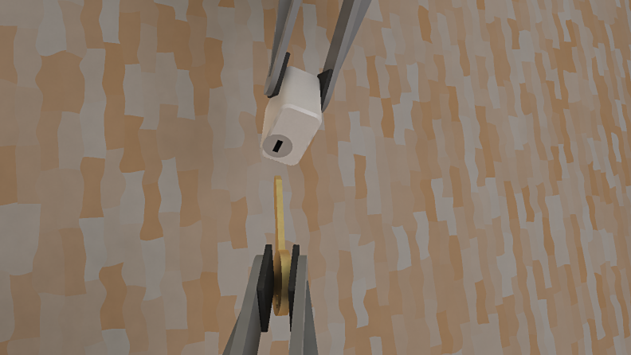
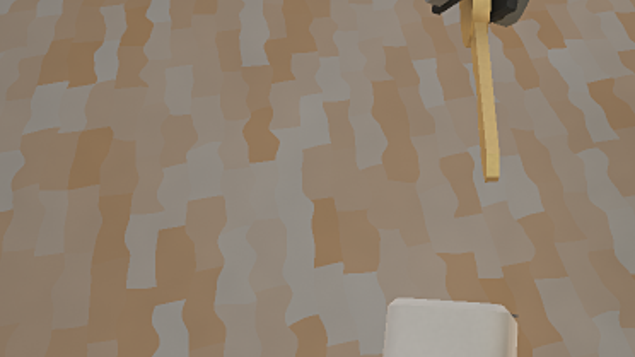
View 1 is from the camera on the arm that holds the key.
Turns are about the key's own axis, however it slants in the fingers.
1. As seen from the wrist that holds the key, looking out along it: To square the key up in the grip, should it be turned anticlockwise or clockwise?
Anticlockwise
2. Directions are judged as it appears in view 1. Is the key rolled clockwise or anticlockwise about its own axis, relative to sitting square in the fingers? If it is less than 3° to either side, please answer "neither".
Clockwise
